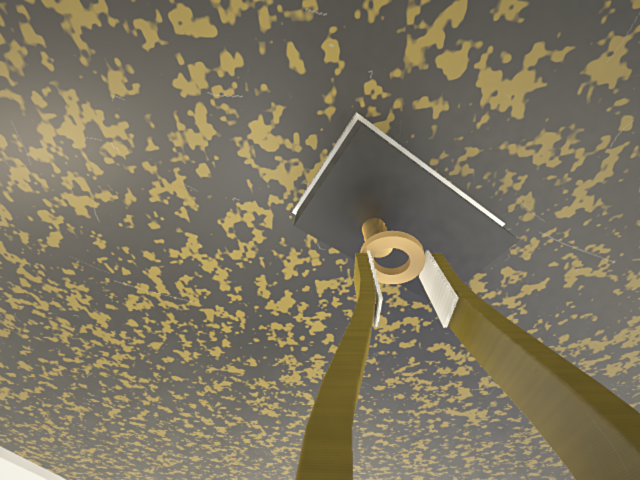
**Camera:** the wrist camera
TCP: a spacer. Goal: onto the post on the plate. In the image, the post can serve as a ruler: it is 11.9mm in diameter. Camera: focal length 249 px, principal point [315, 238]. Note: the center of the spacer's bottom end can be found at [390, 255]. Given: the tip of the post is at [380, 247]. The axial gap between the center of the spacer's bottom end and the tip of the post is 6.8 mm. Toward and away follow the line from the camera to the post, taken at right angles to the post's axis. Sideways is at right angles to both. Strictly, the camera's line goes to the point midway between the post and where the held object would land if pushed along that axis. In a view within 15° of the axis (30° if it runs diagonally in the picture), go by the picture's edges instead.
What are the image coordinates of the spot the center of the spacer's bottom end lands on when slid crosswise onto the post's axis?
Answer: [383, 255]
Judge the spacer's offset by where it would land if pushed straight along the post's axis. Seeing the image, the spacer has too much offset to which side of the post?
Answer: The right
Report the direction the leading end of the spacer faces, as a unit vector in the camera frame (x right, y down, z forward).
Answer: [0.19, -0.58, 0.79]
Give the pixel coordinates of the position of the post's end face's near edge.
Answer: [376, 237]
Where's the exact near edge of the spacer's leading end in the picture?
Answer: [382, 231]
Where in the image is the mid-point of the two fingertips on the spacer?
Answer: [394, 263]
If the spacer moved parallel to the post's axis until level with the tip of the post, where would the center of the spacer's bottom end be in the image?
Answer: [387, 246]
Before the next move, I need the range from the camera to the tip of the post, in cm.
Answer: 11.9 cm
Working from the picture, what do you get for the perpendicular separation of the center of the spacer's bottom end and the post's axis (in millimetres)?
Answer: 3.4 mm
